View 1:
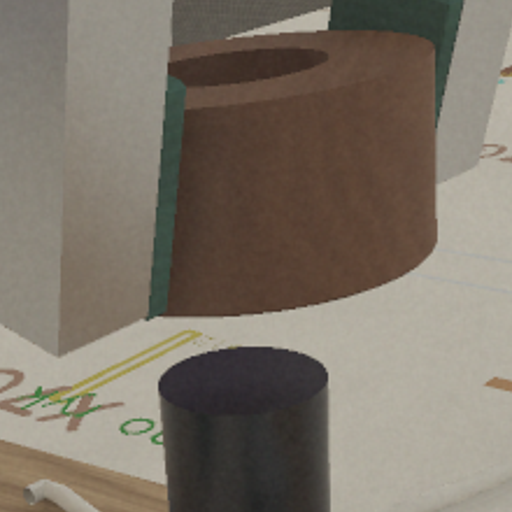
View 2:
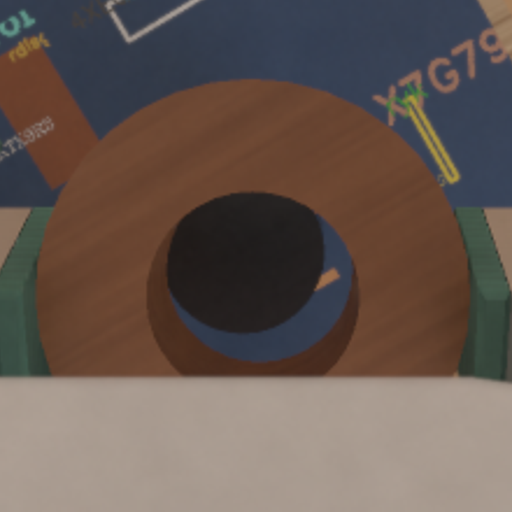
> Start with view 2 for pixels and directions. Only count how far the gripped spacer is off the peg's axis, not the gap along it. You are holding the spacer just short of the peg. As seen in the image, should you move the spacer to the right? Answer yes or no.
No
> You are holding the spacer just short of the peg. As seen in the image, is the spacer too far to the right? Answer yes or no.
Yes
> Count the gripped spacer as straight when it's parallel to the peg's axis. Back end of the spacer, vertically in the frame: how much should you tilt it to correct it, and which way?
3°, down
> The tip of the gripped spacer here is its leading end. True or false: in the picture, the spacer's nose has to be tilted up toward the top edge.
True
